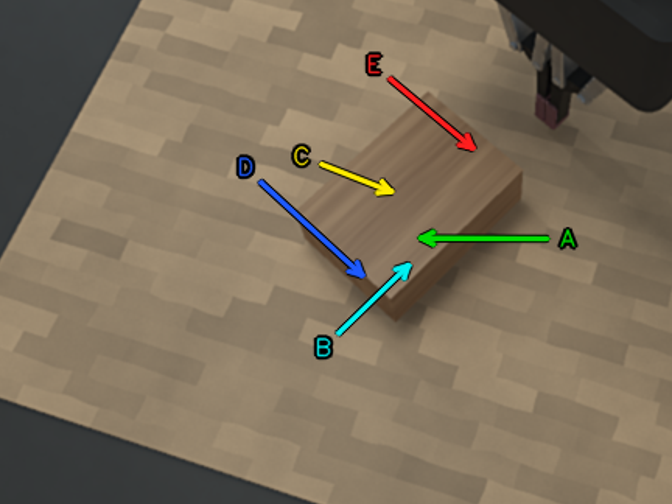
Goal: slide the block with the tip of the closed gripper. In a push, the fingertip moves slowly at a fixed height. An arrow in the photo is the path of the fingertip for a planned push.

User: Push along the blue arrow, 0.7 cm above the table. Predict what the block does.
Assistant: It slides, and turns counterclockwise by about 40° (seen from above).
